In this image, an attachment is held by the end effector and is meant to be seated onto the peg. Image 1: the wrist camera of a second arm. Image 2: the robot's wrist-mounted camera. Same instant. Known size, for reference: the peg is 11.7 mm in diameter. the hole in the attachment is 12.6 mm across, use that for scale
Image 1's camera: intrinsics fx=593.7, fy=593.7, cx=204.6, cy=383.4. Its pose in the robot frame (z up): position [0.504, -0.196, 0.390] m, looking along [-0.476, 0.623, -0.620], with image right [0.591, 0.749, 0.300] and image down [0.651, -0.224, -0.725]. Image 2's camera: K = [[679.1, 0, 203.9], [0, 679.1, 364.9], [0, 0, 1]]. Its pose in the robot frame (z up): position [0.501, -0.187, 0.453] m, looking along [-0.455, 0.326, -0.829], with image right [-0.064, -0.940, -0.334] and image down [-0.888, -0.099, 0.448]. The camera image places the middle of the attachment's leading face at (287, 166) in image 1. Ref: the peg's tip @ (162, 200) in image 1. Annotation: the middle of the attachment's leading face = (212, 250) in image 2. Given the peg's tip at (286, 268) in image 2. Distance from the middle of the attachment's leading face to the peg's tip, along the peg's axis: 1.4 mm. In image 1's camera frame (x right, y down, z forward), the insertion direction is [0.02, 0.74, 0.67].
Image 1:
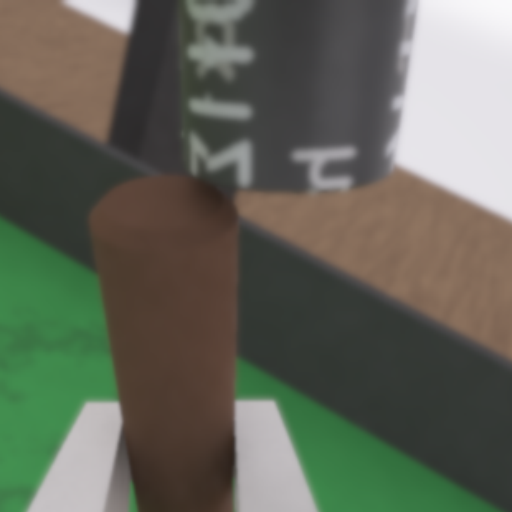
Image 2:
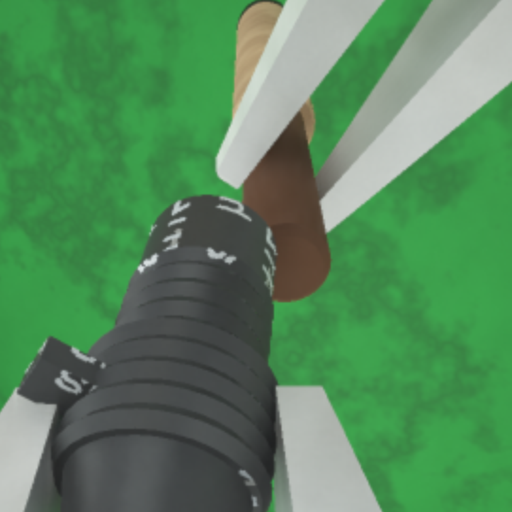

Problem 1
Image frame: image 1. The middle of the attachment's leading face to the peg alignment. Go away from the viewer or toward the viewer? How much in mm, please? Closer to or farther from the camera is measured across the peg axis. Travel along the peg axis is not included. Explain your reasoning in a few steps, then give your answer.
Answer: Image 1: leading end at (287, 166), peg at (162, 200)
Image 2: leading end at (212, 250), peg at (286, 268)
Let g be the gap along the axis, d the offset away from image 1's camera, and s the offset to the right in image 1
s ≈ 9.6 mm
In image 1 it looks 1.9 mm out along the axis: 0.91 g + 0.42 d - 0.05 s = 1.9
In image 2 it looks -8.9 mm across the axis (right is positive): -0.68 d - 0.74 s = -8.9
Solving: g = 1.4 mm, d = 2.6 mm
So: Toward, 2.6 mm

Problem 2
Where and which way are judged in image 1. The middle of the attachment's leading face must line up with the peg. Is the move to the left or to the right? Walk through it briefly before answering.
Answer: Leading end at (287, 166), peg at (162, 200)
Gap along the axis ≈ 1.4 mm
Pushed straight on, it lands at (285, 184)
Its miss has a component of 122.9 px to the right
Scale that way ≈ 12.8 px/mm
Offset = 122.9 / 12.8 = 9.6 mm
So: Left

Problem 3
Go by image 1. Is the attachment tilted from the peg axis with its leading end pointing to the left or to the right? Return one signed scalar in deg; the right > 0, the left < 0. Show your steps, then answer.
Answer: Leading end at (287, 166)
10 mm back along its center line: (295, 16)
If it were straight, that would be at (297, 19)
The difference has a component of 0.1 px to the left
At about 14.82 px/mm, that's 0.1 / 14.82 = 0.0 mm
Its back end leans asin(0.0 / 10) = 0° that way
So: 0

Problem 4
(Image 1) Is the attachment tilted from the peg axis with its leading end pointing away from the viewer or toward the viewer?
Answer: Toward
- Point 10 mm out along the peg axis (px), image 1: (152, 55)
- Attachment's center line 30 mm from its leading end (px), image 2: (170, 436)
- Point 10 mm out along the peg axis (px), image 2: (290, 310)
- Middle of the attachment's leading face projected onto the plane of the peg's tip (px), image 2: (213, 245)
